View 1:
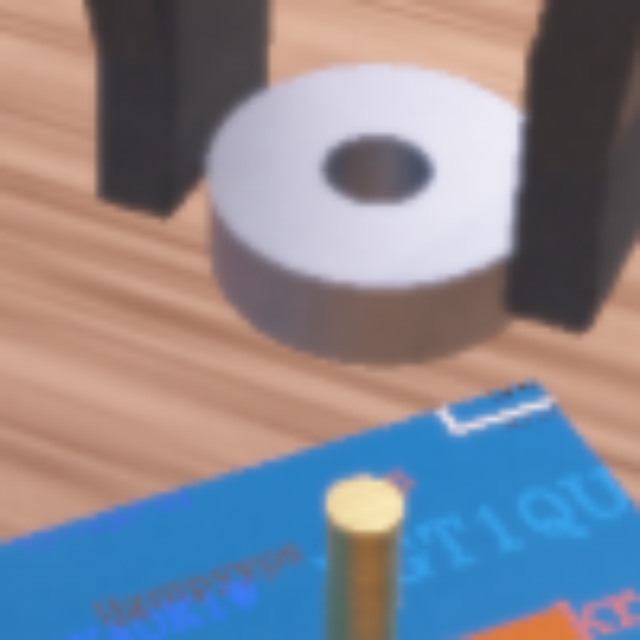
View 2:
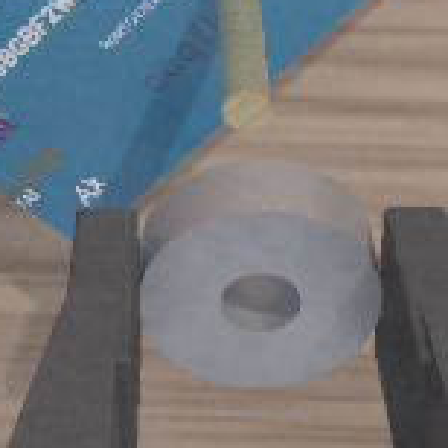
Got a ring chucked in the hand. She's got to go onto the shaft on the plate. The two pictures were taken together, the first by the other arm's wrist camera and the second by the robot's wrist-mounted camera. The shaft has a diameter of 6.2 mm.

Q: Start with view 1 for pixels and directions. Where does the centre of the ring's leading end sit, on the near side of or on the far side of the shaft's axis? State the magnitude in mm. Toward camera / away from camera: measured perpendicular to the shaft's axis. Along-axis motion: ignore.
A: 1 mm to the far side
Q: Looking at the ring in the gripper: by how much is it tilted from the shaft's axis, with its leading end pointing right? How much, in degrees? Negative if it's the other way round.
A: +1
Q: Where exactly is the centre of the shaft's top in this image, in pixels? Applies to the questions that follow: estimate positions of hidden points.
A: (364, 504)
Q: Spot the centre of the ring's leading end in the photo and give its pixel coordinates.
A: (376, 252)
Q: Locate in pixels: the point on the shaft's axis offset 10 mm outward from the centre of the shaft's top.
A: (368, 412)
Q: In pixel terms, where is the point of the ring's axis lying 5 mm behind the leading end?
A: (377, 202)
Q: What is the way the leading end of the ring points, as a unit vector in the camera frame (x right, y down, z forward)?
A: [0.05, 0.80, 0.59]
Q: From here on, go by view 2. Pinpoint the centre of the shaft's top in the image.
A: (246, 110)
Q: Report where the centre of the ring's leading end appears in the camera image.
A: (256, 247)
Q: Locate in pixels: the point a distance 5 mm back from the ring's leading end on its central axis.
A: (258, 280)
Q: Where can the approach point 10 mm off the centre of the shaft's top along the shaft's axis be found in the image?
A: (249, 160)
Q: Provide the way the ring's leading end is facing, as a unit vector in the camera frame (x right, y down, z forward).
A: [0.01, -0.50, 0.87]
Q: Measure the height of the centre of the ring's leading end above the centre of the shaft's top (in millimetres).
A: 26
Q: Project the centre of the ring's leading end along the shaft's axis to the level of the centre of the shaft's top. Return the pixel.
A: (246, 107)
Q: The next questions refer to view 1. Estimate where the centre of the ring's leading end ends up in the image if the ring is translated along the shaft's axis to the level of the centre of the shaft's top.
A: (367, 500)
